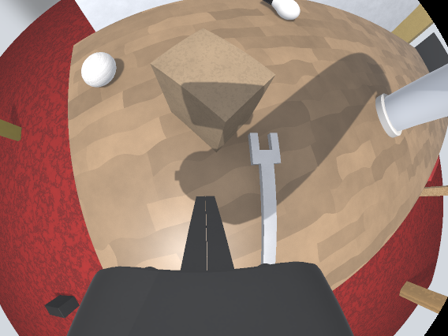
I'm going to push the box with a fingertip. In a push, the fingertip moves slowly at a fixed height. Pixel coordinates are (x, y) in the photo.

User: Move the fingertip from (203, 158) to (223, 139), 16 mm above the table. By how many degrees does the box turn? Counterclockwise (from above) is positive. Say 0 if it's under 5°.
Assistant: 17
